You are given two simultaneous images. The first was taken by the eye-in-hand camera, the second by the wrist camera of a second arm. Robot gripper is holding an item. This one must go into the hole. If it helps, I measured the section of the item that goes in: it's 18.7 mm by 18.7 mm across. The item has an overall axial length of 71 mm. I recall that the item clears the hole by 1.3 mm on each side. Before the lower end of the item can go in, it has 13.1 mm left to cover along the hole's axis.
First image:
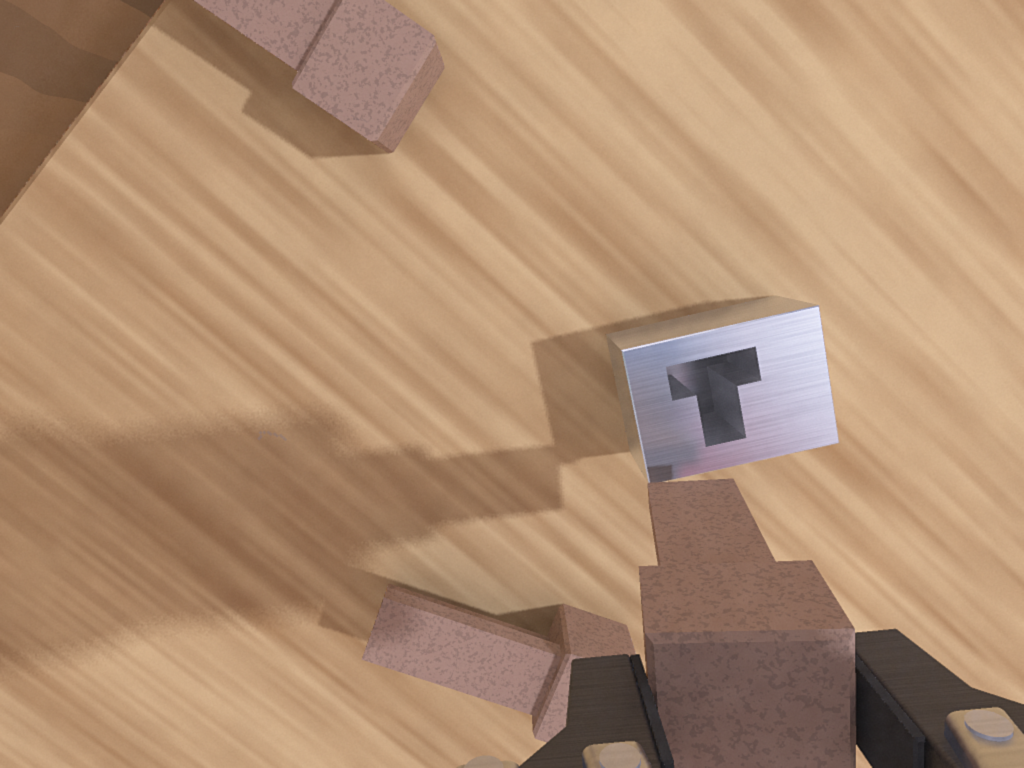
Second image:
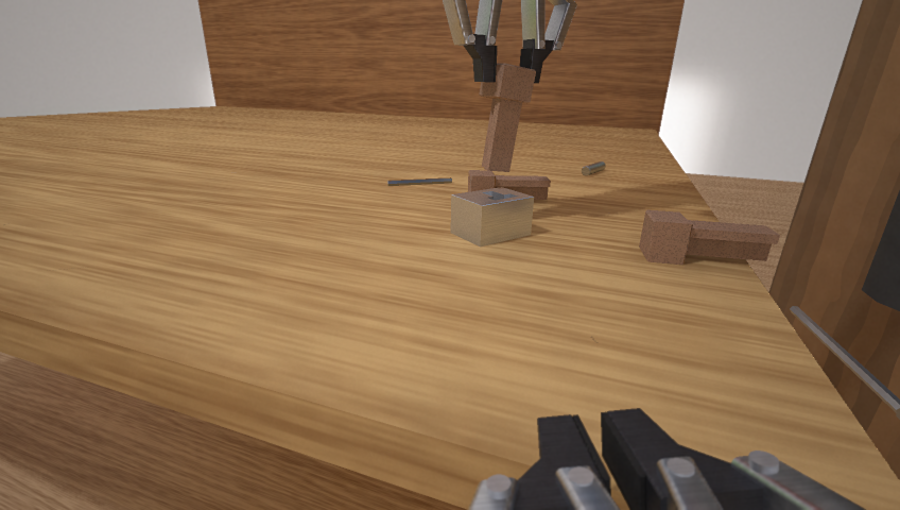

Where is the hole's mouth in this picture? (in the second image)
(496, 194)

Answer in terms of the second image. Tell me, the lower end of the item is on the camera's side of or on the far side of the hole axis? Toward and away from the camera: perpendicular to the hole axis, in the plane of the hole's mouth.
far side

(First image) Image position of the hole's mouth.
(718, 400)

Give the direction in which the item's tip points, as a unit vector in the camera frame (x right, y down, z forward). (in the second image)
[-0.15, 0.94, 0.31]

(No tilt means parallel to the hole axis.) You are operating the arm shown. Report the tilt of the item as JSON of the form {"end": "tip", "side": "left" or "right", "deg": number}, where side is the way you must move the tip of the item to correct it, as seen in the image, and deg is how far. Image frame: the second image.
{"end": "tip", "side": "right", "deg": 6.8}

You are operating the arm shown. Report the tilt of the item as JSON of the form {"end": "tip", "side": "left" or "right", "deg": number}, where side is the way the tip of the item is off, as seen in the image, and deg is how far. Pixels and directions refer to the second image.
{"end": "tip", "side": "left", "deg": 6.8}

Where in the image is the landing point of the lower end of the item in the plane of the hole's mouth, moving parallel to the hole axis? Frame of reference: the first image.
(678, 499)

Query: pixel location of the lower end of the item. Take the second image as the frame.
(492, 169)

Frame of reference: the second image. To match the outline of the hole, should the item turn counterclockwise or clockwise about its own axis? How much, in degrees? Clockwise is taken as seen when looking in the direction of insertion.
7.4° counterclockwise

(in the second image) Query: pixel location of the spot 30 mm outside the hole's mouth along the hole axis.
(499, 151)

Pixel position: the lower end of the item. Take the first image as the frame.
(692, 520)

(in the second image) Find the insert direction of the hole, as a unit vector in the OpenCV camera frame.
[-0.02, 0.93, 0.37]

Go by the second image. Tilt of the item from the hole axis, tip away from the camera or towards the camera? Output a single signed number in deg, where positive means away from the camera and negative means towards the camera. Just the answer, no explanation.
-3.8

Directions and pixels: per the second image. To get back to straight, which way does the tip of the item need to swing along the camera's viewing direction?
Away from the camera

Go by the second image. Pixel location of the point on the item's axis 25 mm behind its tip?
(498, 134)

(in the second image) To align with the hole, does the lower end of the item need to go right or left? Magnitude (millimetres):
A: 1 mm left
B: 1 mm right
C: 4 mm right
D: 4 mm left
C

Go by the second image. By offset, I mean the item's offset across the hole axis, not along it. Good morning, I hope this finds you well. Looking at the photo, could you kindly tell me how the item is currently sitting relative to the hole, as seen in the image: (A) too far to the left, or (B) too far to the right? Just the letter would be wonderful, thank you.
A

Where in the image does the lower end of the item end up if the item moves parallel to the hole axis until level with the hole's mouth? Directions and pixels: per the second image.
(491, 186)

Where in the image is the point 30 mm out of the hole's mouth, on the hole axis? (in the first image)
(762, 434)

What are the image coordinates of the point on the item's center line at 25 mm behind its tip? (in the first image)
(706, 570)
